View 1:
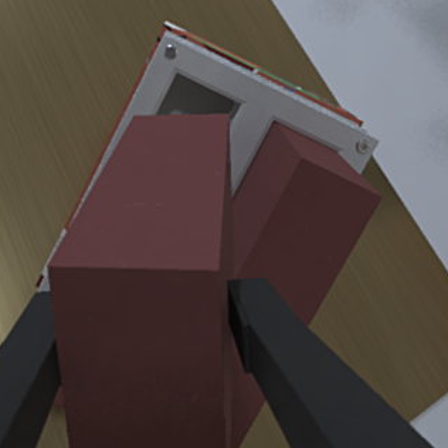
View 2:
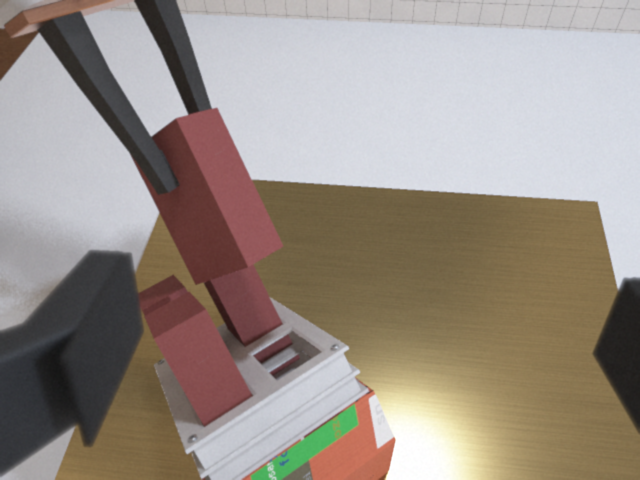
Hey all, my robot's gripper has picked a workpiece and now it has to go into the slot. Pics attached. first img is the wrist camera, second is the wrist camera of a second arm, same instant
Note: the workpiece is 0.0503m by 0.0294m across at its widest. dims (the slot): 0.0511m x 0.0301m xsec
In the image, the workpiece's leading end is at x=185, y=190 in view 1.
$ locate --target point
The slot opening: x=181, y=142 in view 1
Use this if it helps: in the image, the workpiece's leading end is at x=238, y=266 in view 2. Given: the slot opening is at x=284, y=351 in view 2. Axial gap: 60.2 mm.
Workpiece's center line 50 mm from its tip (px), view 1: x=165, y=281
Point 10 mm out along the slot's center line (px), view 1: x=181, y=148
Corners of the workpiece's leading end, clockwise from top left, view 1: x=133, y=115, x=229, y=113, x=234, y=261, x=144, y=260
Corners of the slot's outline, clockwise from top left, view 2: x=250, y=352, x=290, y=328, x=321, y=350, x=276, y=379
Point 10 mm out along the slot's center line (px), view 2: x=277, y=338
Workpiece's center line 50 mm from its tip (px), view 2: x=199, y=186
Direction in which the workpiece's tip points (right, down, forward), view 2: [0.42, 0.90, 0.11]
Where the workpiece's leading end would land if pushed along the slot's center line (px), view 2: x=282, y=352
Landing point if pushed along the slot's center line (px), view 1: x=184, y=143
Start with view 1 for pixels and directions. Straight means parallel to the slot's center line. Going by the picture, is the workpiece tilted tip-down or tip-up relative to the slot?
tip-up
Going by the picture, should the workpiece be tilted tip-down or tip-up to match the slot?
tip-down
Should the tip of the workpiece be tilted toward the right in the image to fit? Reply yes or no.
no
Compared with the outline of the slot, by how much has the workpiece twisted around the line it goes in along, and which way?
Anticlockwise, 29°.
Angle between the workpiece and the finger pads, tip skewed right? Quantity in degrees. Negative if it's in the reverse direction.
+10
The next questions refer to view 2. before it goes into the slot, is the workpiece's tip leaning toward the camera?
yes
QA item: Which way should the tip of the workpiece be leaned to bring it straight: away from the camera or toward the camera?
The tip should be leaned 9° away from the camera.
